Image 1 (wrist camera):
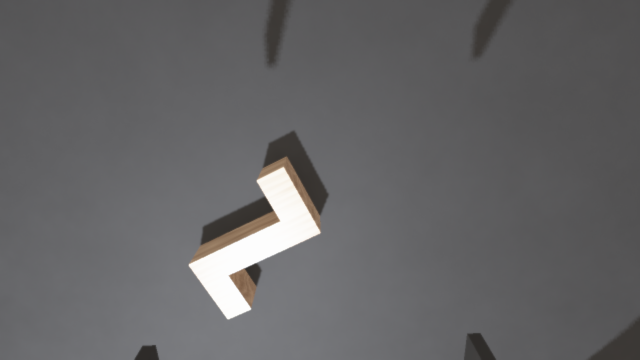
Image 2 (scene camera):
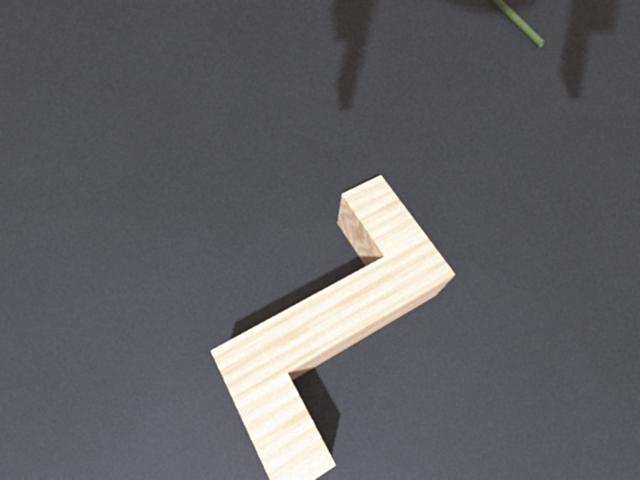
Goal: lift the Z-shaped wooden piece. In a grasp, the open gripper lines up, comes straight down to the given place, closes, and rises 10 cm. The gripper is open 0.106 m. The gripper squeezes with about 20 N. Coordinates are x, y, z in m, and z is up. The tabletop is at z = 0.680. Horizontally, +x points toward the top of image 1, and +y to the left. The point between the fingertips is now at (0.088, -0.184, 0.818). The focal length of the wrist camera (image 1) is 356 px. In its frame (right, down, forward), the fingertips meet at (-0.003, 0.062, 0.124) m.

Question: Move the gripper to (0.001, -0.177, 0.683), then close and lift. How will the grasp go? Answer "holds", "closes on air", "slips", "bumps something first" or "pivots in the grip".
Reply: closes on air

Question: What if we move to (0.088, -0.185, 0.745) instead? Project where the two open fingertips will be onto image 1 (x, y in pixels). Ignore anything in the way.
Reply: (217, 253) and (412, 245)

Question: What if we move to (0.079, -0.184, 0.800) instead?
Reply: (183, 343) and (442, 333)
